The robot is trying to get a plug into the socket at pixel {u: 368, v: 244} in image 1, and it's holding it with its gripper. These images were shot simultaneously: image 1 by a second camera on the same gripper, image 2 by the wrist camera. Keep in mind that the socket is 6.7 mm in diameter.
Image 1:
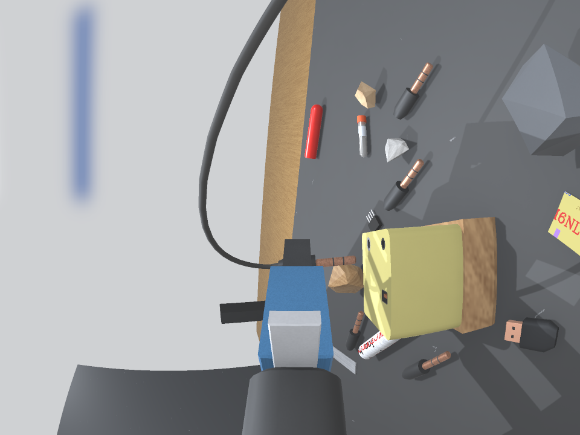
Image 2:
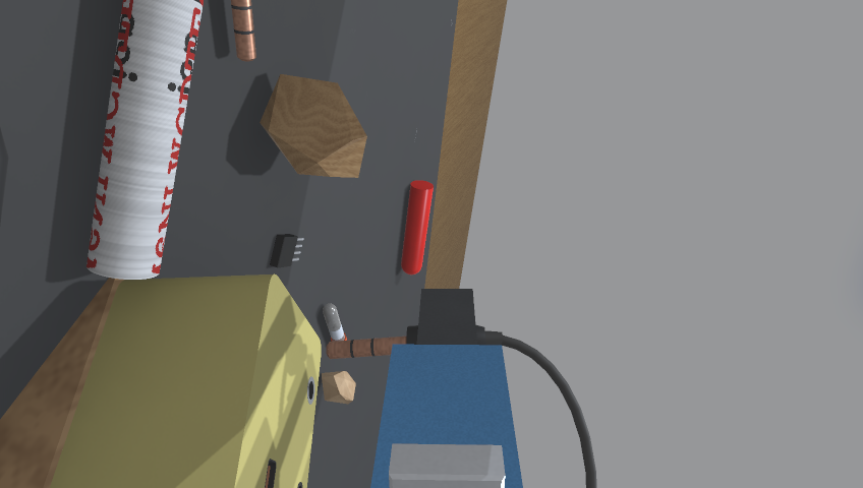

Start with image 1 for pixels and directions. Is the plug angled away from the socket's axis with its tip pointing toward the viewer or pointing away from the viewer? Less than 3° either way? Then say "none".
none
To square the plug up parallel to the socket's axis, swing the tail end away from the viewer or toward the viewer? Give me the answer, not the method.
toward
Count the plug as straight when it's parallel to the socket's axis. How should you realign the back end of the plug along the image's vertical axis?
Tilt it up
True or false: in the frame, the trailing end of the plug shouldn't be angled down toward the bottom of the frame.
True
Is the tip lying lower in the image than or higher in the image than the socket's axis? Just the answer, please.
lower
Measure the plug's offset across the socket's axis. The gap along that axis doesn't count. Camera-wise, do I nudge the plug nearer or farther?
nearer
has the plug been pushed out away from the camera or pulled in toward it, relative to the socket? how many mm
pushed out away from the camera, 12 mm
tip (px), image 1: [355, 259]
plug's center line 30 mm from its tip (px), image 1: [315, 263]
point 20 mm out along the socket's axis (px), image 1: [341, 245]
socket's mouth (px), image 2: [311, 390]
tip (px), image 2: [327, 350]
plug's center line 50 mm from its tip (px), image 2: [464, 340]
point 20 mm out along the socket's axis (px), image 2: [364, 389]
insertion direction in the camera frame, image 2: [-1.00, 0.04, 0.05]
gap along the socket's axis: 8 mm
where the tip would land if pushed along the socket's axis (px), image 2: [306, 351]
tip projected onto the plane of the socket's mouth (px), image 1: [365, 258]
